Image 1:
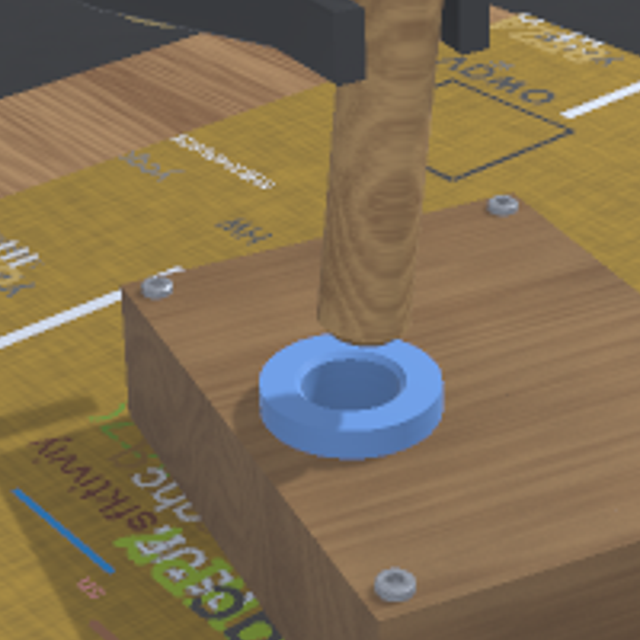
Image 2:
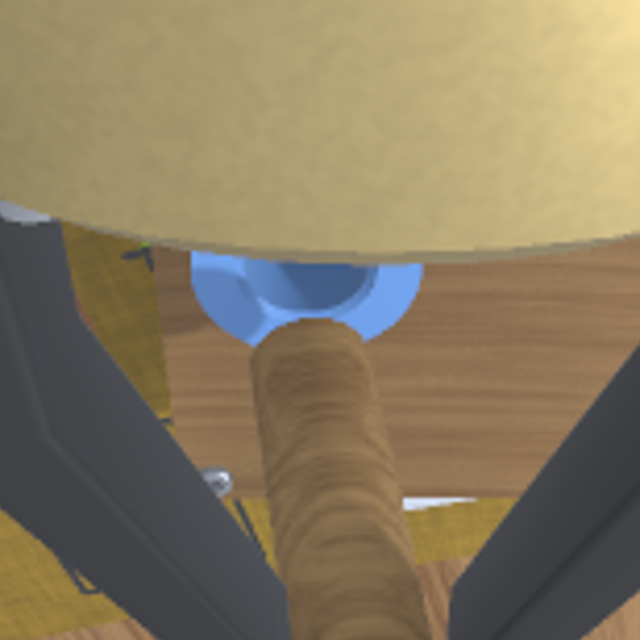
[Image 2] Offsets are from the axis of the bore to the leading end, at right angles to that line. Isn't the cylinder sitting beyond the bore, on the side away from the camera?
Yes

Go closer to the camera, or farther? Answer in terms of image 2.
Closer.

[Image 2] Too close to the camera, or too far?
Too far.

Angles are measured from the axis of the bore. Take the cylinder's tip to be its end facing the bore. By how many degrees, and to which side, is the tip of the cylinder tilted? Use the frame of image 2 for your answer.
6° to the left

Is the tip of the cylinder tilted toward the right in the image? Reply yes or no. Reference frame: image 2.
no

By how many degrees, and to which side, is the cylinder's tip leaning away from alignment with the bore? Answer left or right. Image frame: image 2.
6 degrees, left
